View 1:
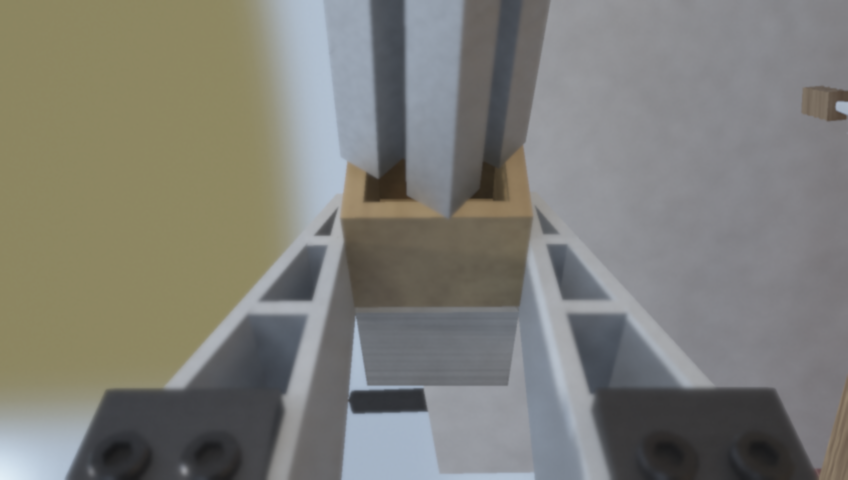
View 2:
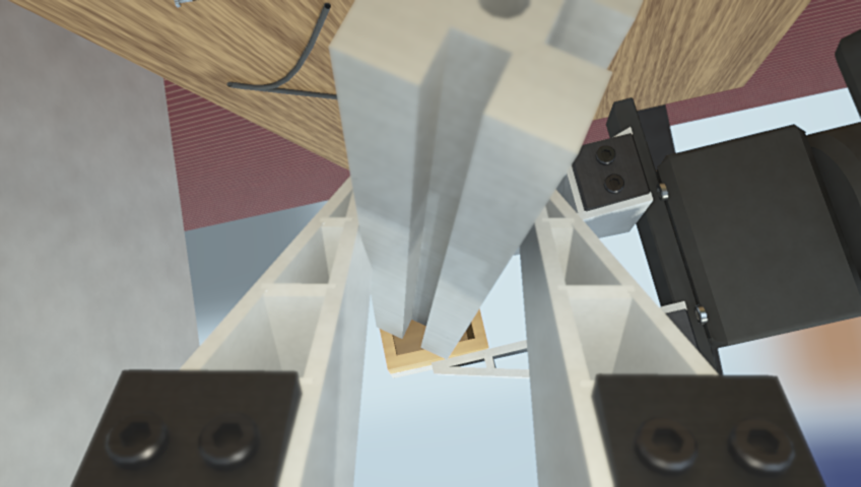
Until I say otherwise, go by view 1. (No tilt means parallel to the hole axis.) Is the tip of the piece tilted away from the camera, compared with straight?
Yes

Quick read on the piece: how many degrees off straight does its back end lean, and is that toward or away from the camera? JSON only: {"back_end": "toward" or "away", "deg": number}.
{"back_end": "toward", "deg": 2}

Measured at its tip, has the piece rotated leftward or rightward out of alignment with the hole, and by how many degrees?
Leftward, 2°

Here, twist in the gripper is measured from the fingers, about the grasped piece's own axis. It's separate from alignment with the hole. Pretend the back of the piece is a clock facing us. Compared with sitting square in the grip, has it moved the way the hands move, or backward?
It has moved the way the hands move, 24°.

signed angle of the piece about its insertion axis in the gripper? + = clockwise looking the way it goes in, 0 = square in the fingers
+24°
